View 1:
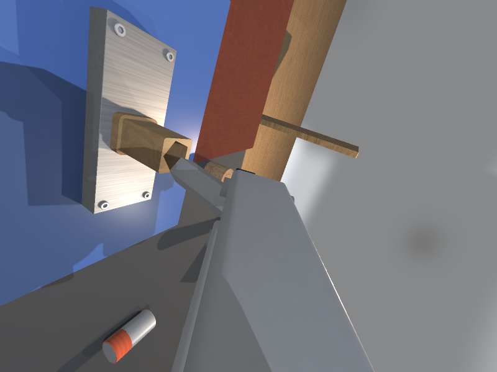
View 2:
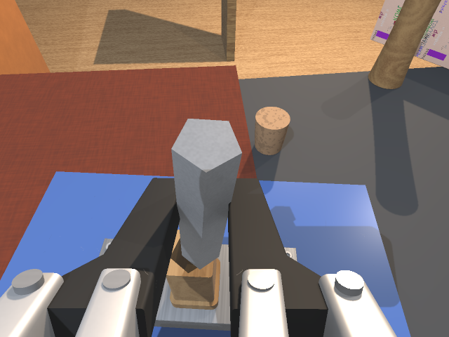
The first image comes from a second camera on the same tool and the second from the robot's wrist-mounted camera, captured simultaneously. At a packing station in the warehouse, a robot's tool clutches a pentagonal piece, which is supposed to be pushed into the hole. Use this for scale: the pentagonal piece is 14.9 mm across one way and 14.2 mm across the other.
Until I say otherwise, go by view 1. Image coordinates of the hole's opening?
(176, 155)
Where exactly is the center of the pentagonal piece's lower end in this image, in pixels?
(181, 169)
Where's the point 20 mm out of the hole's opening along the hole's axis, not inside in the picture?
(203, 169)
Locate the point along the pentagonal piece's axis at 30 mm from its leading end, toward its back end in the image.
(220, 197)
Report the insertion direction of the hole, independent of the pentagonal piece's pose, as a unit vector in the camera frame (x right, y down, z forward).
[-0.85, -0.42, 0.33]
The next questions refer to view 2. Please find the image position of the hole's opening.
(191, 252)
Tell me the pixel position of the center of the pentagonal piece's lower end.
(200, 250)
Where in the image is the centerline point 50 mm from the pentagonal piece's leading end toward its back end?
(204, 189)
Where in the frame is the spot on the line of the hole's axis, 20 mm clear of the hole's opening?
(186, 229)
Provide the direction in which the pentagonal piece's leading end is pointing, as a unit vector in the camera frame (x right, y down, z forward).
[-0.08, 0.55, 0.83]
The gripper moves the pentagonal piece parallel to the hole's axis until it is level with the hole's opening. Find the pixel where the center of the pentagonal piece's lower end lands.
(201, 257)
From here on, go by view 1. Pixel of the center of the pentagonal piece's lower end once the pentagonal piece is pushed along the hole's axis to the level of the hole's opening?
(171, 164)
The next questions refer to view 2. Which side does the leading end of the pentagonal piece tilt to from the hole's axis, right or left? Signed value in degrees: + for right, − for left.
-3
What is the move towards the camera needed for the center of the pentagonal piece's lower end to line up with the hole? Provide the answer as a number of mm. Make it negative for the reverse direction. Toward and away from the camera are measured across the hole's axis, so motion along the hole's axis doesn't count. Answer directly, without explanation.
-3.4
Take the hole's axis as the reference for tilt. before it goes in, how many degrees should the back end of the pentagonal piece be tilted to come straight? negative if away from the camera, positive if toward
-7°
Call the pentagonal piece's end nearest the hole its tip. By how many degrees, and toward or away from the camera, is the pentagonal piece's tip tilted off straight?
7 degrees, away from the camera.
